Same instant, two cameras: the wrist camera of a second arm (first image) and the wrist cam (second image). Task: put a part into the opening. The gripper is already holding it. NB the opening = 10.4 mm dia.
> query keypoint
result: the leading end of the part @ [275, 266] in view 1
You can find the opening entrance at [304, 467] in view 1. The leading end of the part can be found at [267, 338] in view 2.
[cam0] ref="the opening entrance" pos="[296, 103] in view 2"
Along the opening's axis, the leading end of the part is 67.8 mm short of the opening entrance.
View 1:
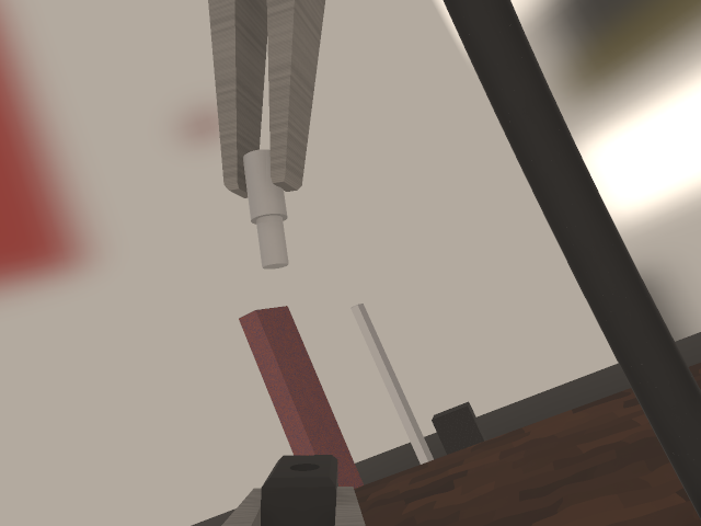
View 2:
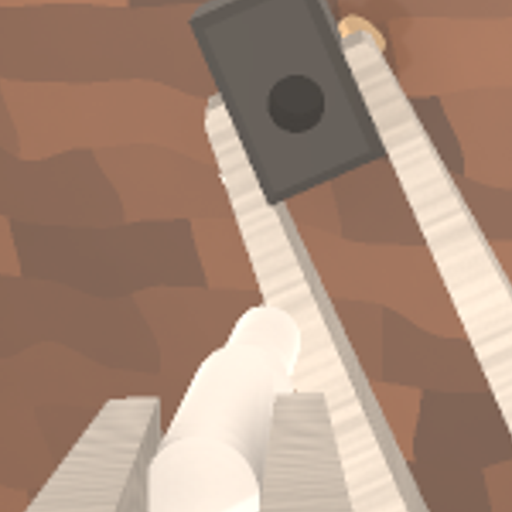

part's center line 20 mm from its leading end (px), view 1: [268, 210]
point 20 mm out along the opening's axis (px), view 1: [305, 407]
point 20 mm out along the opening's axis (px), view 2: [293, 127]
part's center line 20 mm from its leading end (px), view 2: [238, 408]
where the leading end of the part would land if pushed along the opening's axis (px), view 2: [285, 203]
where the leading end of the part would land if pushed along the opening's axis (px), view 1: [272, 479]
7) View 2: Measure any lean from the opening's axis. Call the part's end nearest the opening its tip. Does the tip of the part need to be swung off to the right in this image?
No.
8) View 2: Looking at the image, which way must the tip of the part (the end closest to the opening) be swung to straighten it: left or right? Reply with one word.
left
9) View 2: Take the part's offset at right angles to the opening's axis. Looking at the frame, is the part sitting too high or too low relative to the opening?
Too low
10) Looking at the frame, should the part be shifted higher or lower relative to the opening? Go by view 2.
Higher
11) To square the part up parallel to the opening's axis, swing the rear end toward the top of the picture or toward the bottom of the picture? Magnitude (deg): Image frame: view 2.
4° up
